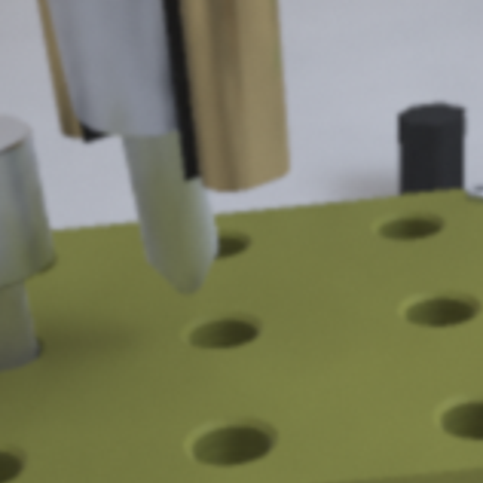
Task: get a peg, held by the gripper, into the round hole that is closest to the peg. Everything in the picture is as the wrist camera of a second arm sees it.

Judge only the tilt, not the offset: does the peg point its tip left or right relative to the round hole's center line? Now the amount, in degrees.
3° right
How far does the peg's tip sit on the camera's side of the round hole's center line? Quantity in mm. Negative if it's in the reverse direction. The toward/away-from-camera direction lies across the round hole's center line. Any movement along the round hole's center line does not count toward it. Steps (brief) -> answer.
Tip at (188, 287), round hole at (222, 329)
Gap along the axis ≈ 9.4 mm
Pushed straight in, it lands at (195, 340)
Its miss has a component of 7.8 px closer to the camera
Scale that way ≈ 2.66 px/mm
Offset = 7.8 / 2.66 = 2.9 mm
Answer: 2.9
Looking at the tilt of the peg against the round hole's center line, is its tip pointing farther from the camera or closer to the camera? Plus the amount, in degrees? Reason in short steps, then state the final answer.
If it were straight, the peg would be seen about 66° from end-on
It's seen about 55° from end-on
Its rear end leans 66 - 55 = 11° closer to the camera, so its tip points farther from the camera
Answer: 11° farther
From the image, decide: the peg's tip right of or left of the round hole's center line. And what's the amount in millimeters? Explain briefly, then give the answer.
Tip at (188, 287), round hole at (222, 329)
Gap along the axis ≈ 9.4 mm
Pushed straight in, it lands at (195, 340)
Its miss has a component of 27.7 px left
Scale that way ≈ 5.99 px/mm
Offset = 27.7 / 5.99 = 4.6 mm
Answer: 4.6 mm left
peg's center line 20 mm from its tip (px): (167, 175)
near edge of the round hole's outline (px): (224, 345)
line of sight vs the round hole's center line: 65°
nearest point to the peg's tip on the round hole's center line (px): (216, 276)
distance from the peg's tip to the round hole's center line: 5.5 mm
